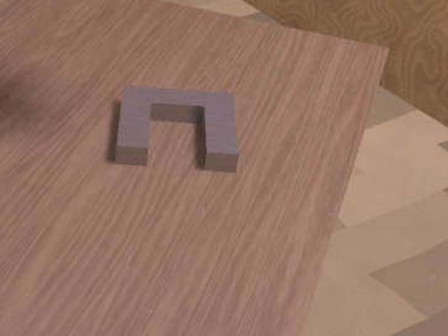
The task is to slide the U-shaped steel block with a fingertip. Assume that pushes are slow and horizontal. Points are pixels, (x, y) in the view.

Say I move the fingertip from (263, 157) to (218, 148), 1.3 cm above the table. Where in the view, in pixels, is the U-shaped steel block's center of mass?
(176, 122)

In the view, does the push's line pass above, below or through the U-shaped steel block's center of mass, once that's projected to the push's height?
Below it

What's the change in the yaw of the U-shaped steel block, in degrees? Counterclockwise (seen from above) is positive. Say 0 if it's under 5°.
-11
